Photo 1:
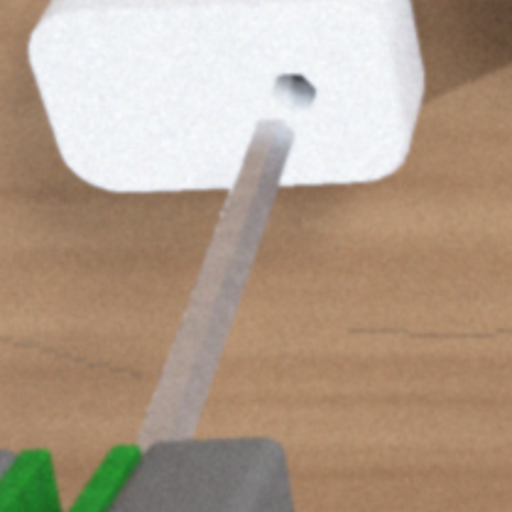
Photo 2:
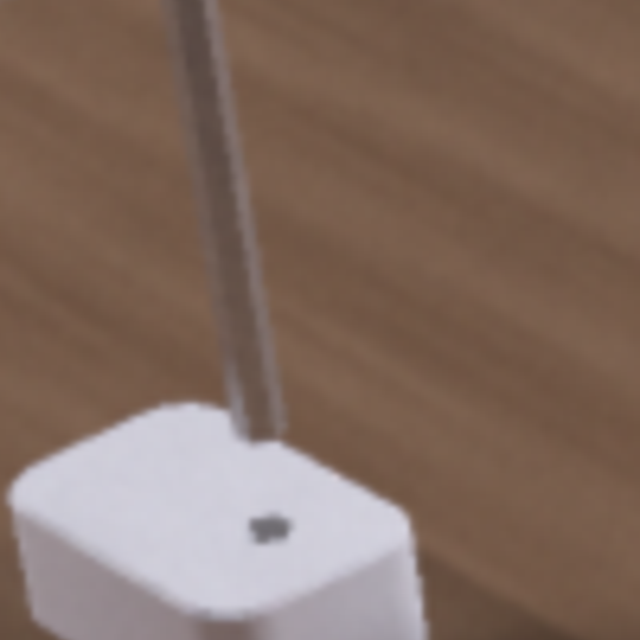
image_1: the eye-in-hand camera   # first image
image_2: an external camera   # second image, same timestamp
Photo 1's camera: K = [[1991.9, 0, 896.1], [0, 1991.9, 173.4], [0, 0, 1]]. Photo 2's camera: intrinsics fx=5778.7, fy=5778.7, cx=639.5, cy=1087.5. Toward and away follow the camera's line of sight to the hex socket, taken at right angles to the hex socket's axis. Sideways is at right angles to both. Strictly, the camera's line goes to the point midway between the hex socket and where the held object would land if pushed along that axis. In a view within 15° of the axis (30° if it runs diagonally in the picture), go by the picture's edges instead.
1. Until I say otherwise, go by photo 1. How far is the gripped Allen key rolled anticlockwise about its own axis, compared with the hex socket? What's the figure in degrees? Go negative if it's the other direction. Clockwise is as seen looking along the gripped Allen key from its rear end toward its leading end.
0
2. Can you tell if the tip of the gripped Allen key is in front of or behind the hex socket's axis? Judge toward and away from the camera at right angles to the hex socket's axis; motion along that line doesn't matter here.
In front
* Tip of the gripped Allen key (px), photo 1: (274, 133)
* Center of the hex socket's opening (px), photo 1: (294, 91)
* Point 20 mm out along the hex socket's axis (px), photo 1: (238, 249)
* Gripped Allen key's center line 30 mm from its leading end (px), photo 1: (177, 403)
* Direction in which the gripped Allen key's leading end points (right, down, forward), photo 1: [-0.05, -0.59, 0.81]
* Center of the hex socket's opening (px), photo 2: (266, 529)
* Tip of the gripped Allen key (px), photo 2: (260, 434)
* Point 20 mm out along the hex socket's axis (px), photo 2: (220, 257)
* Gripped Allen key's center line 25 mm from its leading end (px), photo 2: (202, 83)
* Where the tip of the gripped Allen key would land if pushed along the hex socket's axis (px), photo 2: (275, 525)
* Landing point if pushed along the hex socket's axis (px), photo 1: (292, 83)
